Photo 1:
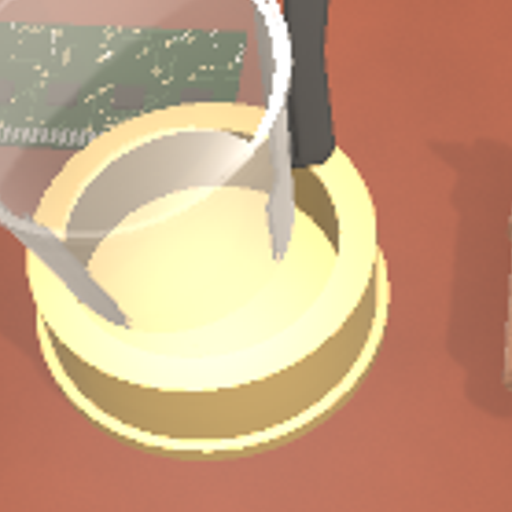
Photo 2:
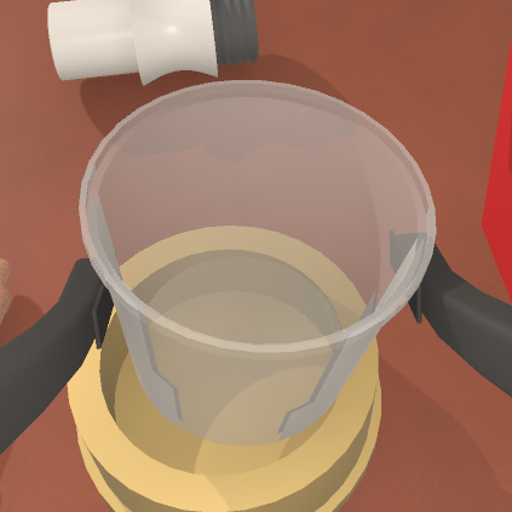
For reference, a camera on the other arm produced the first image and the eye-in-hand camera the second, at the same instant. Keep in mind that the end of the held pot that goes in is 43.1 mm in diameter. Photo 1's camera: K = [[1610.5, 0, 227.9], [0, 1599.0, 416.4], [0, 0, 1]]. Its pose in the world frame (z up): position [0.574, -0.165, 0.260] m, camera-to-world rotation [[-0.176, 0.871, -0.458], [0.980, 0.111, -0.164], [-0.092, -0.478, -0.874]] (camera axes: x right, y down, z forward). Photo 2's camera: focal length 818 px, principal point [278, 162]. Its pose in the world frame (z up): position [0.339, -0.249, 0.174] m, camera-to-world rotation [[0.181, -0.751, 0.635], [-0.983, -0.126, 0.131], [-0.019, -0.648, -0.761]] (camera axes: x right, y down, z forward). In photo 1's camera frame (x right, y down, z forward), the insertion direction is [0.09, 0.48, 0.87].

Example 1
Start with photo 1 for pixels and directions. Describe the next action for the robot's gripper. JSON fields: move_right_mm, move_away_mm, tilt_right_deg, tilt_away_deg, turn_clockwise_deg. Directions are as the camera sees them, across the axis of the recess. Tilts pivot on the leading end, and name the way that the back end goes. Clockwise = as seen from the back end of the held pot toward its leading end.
{"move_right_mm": 4.0, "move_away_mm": -0.8, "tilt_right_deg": 7, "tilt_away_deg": 2, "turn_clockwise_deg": 0}

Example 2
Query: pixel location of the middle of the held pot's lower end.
[175, 226]

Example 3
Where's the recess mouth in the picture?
[200, 239]

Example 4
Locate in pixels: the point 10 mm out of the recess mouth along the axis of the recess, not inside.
[194, 206]

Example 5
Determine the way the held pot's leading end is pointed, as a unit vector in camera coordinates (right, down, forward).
[0.21, 0.41, 0.89]

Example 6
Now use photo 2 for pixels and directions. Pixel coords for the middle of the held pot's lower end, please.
[242, 342]

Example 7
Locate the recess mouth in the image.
[223, 351]

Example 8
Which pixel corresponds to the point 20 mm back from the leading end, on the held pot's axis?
[249, 283]

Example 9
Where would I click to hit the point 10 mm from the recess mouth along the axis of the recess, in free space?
[219, 327]

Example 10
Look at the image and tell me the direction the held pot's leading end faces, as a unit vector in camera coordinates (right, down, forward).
[-0.10, 0.69, 0.72]

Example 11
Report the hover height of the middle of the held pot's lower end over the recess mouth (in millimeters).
4.1

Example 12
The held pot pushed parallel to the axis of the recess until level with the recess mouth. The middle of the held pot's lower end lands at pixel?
[243, 352]

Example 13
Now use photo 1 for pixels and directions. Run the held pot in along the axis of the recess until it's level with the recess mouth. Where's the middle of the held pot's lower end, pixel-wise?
[177, 239]

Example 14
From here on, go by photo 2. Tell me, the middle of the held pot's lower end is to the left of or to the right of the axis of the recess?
Right

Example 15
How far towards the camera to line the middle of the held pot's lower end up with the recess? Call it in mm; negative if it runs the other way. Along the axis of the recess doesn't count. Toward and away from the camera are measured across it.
-0.8

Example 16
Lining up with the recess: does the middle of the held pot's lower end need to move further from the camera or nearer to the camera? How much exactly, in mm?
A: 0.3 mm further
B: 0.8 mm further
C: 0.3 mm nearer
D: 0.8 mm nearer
B

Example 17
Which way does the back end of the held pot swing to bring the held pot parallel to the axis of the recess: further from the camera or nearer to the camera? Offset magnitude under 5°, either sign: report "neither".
neither

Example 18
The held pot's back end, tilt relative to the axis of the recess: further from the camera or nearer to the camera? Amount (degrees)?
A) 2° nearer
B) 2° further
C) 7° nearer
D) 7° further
B
